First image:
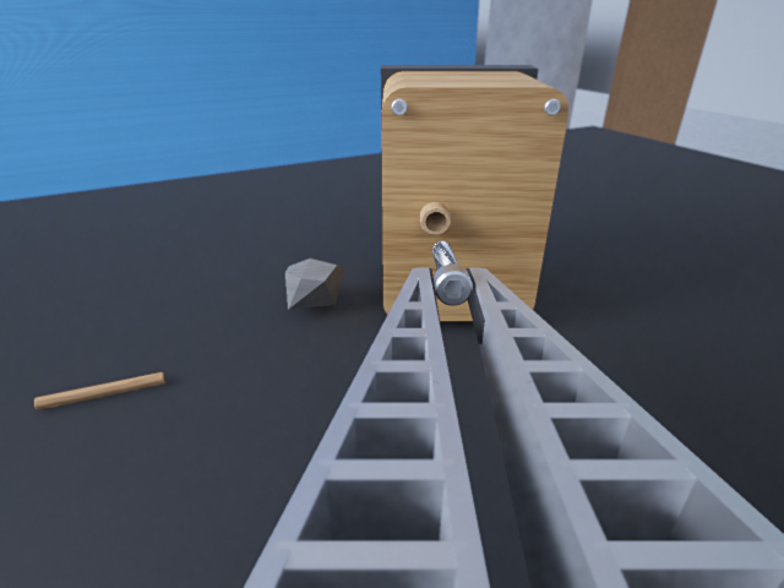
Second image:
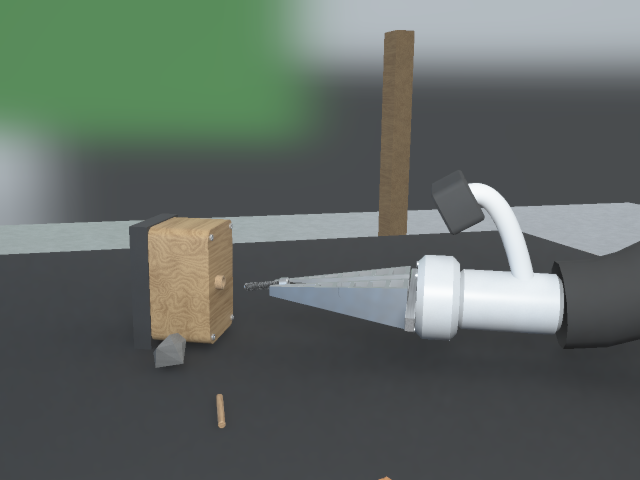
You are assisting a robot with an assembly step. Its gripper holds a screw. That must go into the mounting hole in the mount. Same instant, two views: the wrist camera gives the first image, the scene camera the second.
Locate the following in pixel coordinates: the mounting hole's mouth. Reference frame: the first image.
[435, 221]
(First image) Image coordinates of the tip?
[442, 250]
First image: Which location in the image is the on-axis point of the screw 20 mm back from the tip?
[448, 272]
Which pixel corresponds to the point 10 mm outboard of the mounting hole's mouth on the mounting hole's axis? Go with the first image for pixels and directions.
[438, 233]
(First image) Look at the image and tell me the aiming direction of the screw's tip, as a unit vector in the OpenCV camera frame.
[0.00, -0.38, 0.92]
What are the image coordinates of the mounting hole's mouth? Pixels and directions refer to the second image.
[223, 282]
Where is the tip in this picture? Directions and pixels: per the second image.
[245, 287]
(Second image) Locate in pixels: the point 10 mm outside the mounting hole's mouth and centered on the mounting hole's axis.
[236, 283]
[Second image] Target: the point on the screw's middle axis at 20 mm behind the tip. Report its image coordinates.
[272, 284]
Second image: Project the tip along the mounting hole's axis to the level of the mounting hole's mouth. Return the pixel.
[223, 285]
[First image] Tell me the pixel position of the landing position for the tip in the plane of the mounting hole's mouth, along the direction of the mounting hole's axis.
[437, 229]
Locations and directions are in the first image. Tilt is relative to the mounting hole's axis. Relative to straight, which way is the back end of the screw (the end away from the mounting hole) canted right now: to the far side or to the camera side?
Camera side
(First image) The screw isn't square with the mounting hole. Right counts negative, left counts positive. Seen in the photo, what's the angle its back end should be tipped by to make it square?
2°
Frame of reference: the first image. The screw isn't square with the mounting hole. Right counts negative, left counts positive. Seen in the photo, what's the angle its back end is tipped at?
-2°
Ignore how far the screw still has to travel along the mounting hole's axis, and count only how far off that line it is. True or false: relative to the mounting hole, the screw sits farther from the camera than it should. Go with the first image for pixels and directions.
True
